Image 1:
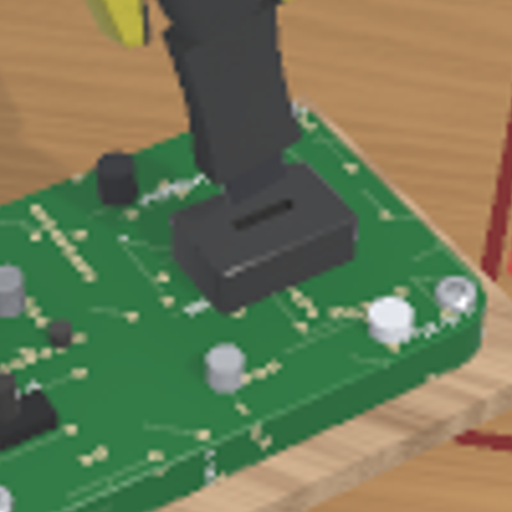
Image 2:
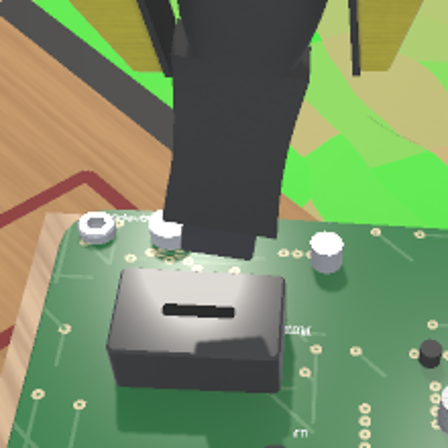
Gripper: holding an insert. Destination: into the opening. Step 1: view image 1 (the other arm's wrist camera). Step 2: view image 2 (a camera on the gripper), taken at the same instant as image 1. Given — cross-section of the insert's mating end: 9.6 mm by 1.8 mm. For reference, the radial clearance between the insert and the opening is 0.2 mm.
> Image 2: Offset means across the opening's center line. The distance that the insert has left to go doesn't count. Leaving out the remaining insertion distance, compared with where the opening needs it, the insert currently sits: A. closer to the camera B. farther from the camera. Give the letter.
B

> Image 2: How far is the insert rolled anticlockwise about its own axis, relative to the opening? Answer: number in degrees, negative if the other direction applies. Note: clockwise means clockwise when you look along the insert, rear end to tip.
0.8

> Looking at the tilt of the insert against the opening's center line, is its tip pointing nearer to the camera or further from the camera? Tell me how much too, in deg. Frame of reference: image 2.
Further, 3.2 degrees

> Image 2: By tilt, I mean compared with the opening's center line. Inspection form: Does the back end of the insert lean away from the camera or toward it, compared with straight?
The back end leans 3.2° toward the camera.

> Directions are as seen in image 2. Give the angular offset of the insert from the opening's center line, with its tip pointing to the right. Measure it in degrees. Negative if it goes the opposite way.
-8.5

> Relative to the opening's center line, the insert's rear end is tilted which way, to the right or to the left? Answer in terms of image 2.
Right

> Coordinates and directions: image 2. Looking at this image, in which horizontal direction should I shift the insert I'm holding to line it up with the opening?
To the left.

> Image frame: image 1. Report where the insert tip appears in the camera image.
(257, 188)

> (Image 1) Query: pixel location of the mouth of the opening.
(263, 214)

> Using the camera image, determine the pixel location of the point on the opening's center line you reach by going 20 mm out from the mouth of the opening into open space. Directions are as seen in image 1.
(261, 107)

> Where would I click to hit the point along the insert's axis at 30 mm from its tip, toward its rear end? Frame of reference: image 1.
(220, 27)

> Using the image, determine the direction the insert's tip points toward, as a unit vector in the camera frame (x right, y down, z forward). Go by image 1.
[0.21, 0.71, 0.67]

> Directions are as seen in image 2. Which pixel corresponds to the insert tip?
(217, 251)

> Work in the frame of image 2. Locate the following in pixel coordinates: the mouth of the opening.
(198, 311)

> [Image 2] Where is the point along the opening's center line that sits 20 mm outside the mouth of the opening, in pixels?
(184, 203)

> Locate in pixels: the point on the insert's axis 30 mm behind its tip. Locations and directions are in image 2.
(241, 62)

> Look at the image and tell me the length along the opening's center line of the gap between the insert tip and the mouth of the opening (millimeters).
8.8 mm

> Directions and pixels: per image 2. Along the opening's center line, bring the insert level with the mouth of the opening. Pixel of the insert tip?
(221, 295)

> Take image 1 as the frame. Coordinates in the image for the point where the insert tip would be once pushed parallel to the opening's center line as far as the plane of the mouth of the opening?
(258, 234)
